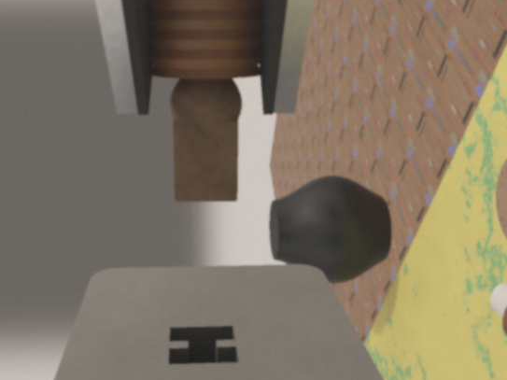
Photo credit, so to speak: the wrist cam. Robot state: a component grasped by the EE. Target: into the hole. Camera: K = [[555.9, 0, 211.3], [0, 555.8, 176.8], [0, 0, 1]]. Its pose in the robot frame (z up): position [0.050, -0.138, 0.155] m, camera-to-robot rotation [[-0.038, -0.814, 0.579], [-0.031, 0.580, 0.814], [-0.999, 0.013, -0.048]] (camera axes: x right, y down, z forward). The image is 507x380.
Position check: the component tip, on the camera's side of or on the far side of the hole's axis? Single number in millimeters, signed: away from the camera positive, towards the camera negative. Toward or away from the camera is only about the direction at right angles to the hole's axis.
5
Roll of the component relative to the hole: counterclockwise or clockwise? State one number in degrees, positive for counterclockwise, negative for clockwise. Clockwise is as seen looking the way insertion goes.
-3
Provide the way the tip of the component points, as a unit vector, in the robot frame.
[-0.63, 0.77, 0.00]
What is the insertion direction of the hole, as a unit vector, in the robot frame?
[-0.63, 0.77, 0.00]
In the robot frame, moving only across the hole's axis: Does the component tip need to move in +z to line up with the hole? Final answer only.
Yes
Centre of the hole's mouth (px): (202, 343)
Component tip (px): (206, 192)
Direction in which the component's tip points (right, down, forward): [0.00, 0.96, 0.26]
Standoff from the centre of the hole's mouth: 30 mm
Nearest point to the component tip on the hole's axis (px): (201, 201)
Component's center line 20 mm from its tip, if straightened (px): (206, 87)
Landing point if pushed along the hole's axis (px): (206, 330)
